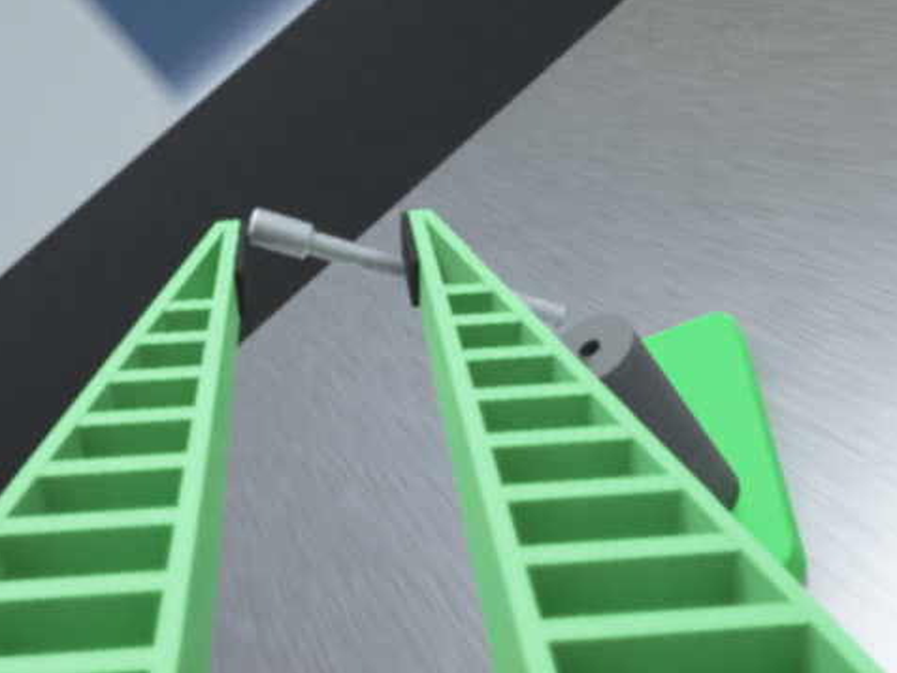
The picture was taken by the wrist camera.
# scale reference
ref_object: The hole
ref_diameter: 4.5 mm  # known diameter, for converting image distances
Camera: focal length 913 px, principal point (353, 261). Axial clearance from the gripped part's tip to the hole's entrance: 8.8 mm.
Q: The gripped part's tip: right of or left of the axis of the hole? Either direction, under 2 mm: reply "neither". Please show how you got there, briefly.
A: Tip at (563, 318), hole at (589, 348)
Gap along the axis ≈ 8.8 mm
Pushed straight in, it lands at (587, 349)
Its miss has a component of 2.6 px left
Scale that way ≈ 5.4 px/mm
Offset = 2.6 / 5.4 = 0.5 mm
So: neither

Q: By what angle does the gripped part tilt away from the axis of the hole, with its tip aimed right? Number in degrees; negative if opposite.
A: 34
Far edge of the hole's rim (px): (585, 342)
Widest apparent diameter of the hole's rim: 24 px
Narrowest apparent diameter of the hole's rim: 15 px
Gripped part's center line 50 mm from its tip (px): (303, 240)
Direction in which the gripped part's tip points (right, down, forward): [0.94, 0.28, 0.17]
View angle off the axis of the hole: 53°
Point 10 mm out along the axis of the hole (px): (562, 312)
